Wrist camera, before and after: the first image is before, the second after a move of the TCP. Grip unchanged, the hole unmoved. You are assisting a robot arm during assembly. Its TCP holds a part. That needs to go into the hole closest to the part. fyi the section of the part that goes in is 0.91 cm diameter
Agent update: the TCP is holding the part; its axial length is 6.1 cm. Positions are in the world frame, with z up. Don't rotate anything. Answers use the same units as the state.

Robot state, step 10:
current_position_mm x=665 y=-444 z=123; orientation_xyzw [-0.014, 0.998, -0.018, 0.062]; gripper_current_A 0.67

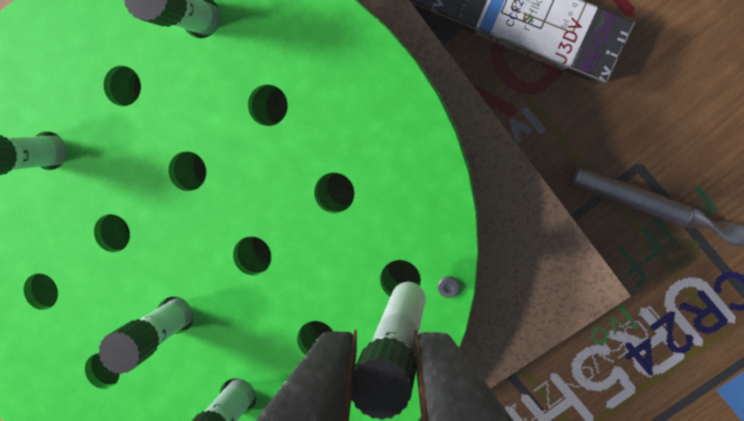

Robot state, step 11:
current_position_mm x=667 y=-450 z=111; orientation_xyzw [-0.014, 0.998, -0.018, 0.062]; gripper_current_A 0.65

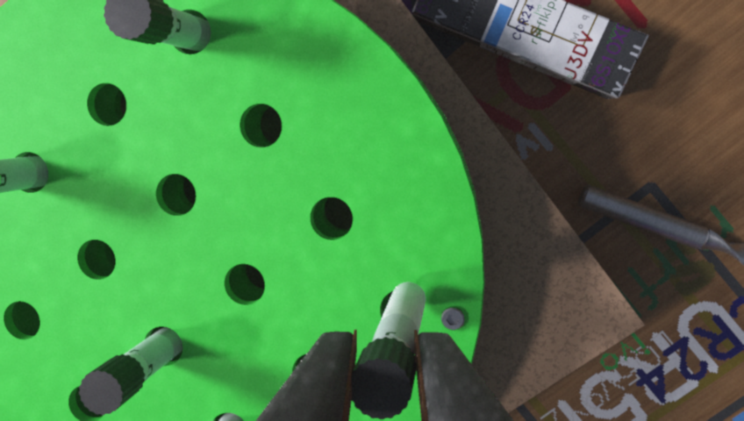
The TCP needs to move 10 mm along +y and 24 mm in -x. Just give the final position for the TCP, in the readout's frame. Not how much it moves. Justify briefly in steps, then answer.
Now at x=667 y=-450 z=111
Move by x=-24 y=10 z=0
x: 667 - 24 = 643
y: -450 + 10 = -440
z: 111 + 0 = 111
=> x=643 y=-440 z=111
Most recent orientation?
[-0.014, 0.998, -0.018, 0.062]
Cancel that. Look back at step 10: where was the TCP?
x=665 y=-444 z=123
